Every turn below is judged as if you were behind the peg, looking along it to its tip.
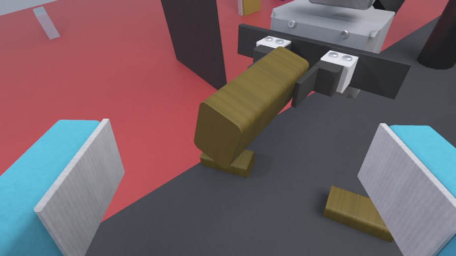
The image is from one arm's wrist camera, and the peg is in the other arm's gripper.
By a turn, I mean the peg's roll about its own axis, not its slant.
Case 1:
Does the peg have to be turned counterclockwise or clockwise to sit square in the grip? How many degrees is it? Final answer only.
Clockwise, 16°
